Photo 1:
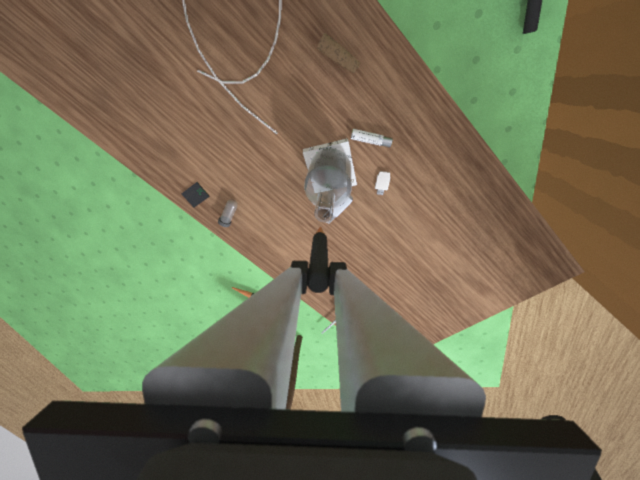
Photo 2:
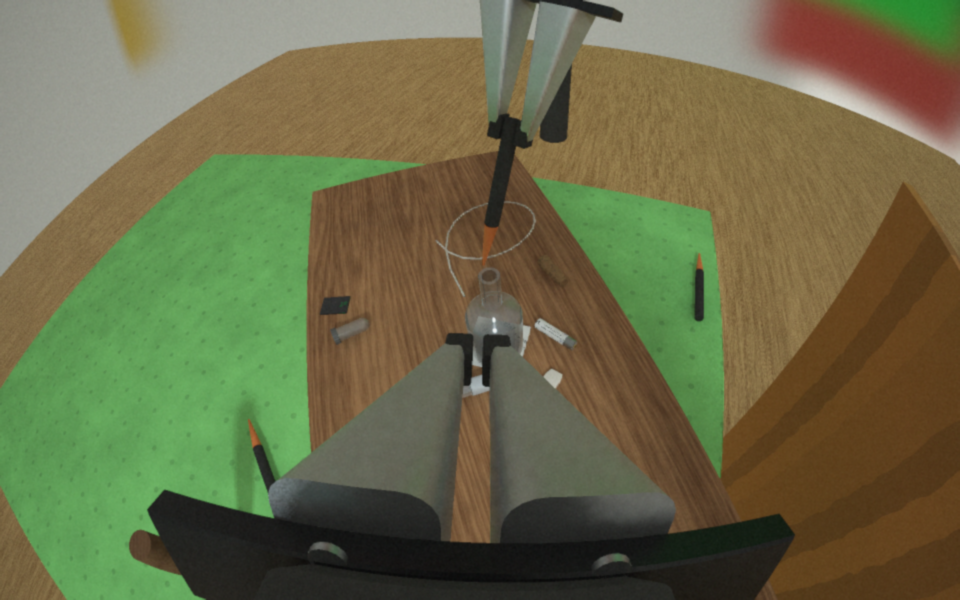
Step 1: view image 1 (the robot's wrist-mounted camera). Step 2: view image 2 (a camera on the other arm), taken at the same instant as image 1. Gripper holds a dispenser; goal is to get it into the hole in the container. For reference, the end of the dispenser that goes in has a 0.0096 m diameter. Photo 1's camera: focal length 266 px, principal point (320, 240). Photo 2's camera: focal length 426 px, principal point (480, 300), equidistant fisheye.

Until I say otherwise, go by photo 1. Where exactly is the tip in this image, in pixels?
(320, 227)
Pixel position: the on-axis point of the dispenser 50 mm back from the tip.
(319, 245)
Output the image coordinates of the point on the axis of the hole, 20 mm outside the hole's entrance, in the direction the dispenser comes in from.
(321, 227)
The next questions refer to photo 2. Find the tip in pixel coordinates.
(483, 264)
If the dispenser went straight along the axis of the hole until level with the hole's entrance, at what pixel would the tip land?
(484, 278)
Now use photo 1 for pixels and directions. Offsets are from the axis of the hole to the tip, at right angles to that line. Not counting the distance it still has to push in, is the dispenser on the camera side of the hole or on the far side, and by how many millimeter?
On the far side, 3.9 mm.
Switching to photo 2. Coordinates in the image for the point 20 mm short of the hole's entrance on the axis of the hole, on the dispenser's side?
(487, 258)
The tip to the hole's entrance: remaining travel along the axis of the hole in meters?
0.0155 m
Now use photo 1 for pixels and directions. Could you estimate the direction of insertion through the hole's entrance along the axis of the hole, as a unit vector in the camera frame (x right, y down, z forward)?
[0.09, -0.60, 0.80]
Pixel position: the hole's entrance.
(323, 214)
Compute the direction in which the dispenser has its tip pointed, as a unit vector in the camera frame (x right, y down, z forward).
[0.01, -0.28, 0.96]
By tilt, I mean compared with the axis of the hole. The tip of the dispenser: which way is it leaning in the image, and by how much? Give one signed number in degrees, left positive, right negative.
1.7°
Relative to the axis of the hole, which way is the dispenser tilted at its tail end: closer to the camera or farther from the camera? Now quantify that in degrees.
closer, 21.2°
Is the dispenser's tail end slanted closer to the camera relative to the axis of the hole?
yes
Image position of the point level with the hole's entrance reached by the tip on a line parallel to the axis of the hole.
(321, 217)
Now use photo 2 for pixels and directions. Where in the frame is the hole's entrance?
(489, 275)
